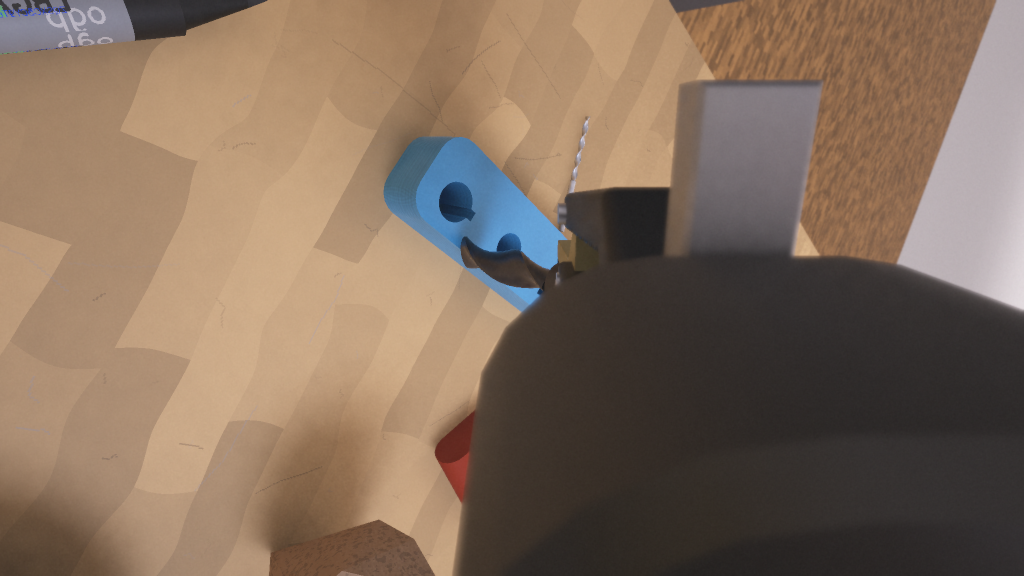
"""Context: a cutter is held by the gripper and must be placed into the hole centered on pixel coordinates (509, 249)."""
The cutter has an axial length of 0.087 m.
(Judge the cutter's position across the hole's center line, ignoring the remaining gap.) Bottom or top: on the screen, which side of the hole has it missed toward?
bottom

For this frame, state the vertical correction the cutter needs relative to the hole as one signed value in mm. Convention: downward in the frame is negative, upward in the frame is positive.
+5.6 mm

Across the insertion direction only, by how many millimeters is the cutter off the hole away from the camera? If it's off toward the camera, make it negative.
-21.0 mm

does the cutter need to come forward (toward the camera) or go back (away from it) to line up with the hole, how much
back, 21.0 mm
